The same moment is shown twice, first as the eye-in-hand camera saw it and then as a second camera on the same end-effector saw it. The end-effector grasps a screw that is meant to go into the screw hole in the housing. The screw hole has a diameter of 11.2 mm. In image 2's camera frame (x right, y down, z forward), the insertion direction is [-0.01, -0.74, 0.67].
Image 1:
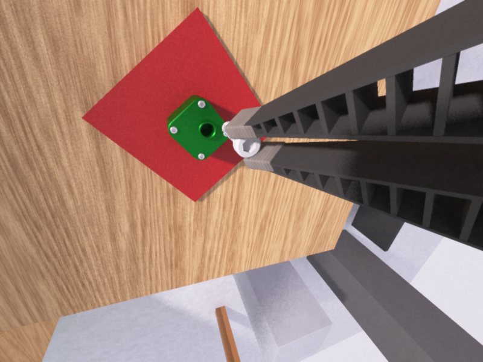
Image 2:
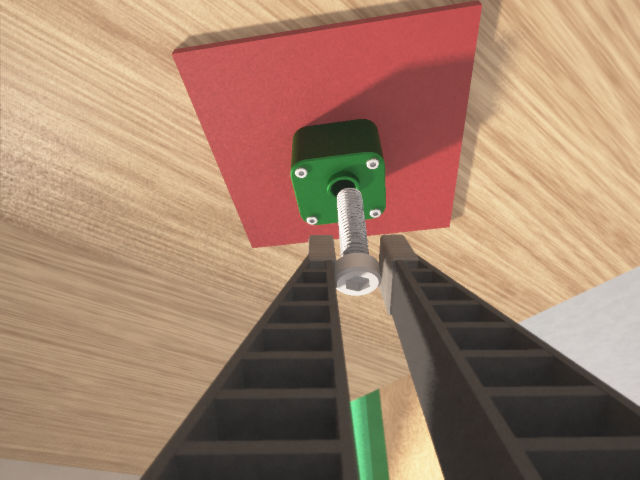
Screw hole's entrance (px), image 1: [207, 130]
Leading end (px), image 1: [228, 128]
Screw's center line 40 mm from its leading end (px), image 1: [247, 144]
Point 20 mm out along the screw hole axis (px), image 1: [213, 137]
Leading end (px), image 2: [349, 196]
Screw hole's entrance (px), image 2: [343, 190]
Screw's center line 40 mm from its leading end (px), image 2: [357, 278]
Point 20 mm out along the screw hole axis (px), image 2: [346, 221]
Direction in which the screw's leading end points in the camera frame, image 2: [-0.01, -0.75, 0.66]
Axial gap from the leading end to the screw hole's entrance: 19 mm
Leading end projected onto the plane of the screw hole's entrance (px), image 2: [346, 166]
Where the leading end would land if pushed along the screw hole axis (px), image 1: [221, 122]
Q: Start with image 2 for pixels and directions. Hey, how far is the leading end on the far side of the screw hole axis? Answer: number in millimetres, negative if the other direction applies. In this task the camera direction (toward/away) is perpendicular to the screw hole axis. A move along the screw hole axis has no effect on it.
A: -13
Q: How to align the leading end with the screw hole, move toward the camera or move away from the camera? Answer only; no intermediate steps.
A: Away
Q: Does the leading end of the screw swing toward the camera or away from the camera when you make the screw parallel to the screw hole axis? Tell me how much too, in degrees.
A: Away, 1°
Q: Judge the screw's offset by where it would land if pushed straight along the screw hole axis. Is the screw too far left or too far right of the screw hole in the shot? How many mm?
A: Right, 2 mm
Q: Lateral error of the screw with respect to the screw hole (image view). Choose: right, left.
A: Right
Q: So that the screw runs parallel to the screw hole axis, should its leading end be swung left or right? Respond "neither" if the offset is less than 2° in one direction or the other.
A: neither
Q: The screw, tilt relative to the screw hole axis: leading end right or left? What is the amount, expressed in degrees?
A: 0°
